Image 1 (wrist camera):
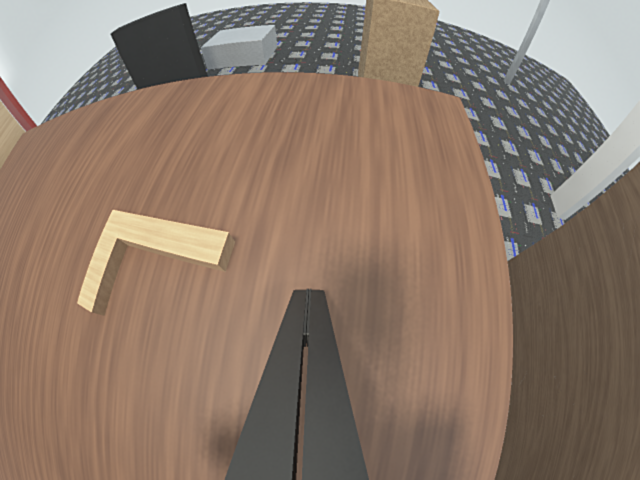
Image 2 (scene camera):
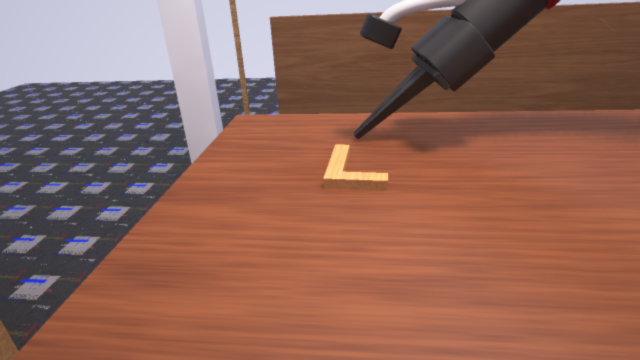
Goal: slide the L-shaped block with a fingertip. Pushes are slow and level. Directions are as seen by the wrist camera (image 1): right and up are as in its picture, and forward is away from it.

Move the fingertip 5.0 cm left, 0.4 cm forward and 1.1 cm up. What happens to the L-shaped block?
It slides along with almost no turn.
